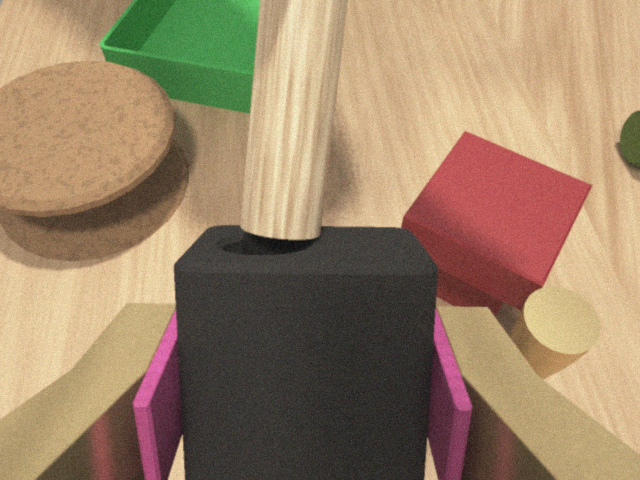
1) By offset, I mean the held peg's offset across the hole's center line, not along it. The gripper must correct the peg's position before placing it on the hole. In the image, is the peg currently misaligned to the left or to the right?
To the right
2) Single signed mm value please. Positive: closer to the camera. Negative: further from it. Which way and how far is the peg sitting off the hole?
-3.0
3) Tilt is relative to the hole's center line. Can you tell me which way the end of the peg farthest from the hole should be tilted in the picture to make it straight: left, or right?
Left
